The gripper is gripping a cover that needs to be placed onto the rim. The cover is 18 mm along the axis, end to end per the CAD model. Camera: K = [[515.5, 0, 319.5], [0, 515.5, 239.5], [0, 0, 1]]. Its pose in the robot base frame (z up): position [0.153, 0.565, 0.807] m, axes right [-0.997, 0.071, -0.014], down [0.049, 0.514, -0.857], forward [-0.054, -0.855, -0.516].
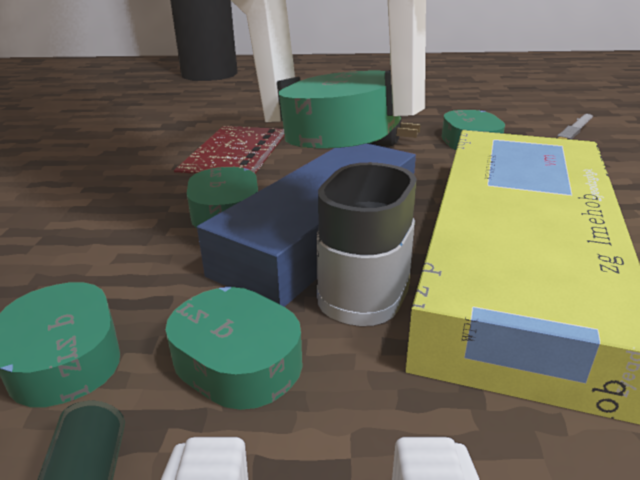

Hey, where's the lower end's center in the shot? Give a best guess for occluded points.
[343, 128]

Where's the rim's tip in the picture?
[368, 184]

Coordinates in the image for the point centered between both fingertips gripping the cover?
[342, 115]

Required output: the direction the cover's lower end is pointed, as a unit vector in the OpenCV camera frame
[0.10, 0.89, 0.44]

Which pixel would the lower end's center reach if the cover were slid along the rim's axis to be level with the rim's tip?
[343, 181]

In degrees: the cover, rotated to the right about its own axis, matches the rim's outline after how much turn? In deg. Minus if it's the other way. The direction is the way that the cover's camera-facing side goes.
-1.6

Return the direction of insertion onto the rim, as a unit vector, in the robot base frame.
[0.00, 0.00, -1.00]

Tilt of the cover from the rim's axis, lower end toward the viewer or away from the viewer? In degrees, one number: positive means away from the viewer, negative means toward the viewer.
-4.5

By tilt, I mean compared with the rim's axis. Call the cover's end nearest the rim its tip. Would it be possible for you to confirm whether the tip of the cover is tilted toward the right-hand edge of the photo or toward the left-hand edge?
It is tilted toward the right-hand edge.

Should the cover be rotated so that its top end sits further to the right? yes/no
yes

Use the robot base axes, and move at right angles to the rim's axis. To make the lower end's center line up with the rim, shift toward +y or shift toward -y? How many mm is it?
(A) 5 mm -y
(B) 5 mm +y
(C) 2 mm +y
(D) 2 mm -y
B

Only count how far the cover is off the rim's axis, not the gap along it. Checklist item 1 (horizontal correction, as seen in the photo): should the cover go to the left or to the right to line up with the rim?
Right

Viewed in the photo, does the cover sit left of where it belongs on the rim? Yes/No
Yes

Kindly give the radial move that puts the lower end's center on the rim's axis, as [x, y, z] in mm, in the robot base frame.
[-10.0, 4.6, 0.0]

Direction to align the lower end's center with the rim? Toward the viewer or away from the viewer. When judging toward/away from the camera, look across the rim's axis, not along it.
toward

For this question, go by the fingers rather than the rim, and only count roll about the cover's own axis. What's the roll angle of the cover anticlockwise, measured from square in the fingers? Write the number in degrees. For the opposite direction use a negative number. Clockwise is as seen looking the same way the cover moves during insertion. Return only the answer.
1.0

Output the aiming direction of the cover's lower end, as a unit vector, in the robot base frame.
[-0.08, 0.09, -0.99]

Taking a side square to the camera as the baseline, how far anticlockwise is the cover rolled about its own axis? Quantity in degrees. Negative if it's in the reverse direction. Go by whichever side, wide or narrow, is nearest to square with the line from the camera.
-21.3
